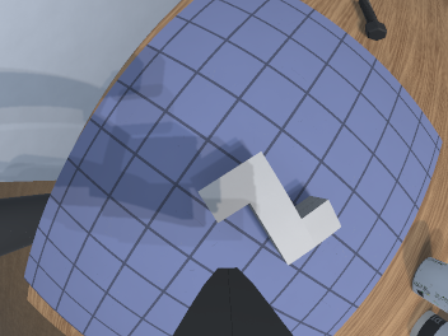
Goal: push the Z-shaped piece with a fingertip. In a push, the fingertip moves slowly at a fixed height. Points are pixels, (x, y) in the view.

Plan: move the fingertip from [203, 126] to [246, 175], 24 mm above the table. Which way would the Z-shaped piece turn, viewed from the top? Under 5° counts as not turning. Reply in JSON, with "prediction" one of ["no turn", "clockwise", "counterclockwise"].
{"prediction": "no turn"}
